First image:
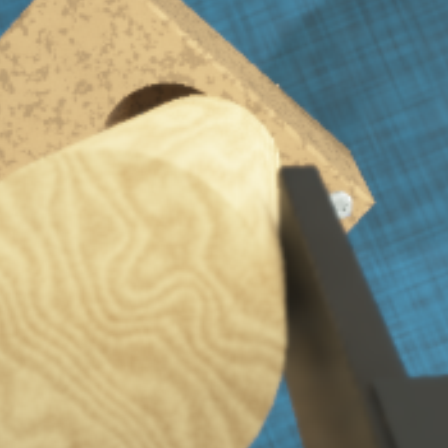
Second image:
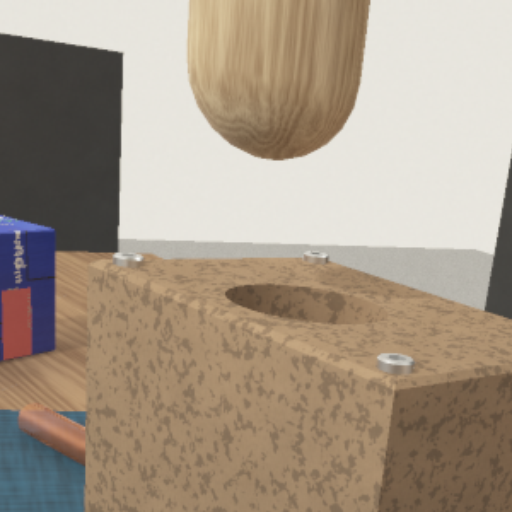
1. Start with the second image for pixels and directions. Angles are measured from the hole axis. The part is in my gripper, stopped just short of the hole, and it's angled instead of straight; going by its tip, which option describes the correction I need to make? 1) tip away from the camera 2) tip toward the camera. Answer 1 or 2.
2

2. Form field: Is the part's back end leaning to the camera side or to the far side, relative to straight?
The back end leans 4° to the camera side.

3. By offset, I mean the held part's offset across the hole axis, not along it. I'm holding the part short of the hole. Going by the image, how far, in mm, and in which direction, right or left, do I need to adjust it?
10 mm, right
